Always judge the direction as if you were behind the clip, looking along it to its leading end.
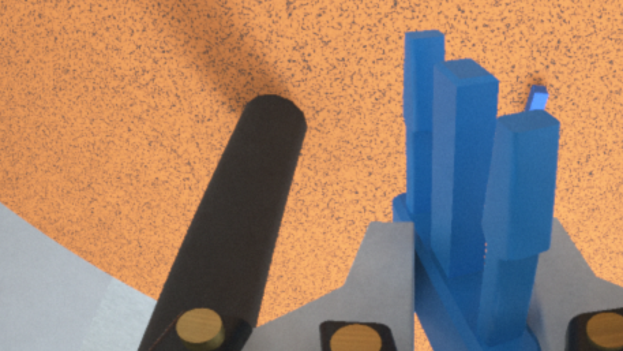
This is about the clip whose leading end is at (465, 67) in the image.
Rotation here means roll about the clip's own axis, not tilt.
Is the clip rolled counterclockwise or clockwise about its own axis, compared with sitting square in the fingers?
clockwise

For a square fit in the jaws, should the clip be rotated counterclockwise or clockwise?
counterclockwise
